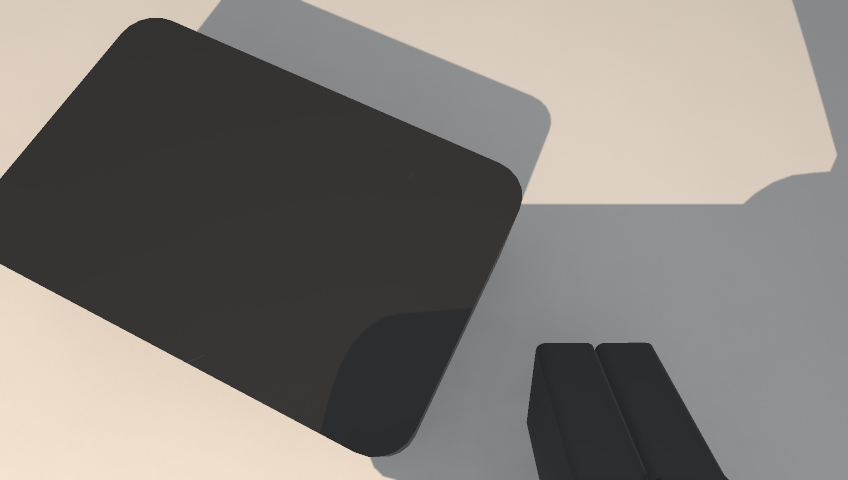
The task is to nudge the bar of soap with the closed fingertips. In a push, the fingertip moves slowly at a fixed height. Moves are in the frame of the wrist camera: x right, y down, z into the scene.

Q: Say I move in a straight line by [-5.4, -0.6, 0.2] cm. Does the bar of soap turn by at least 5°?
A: Yes
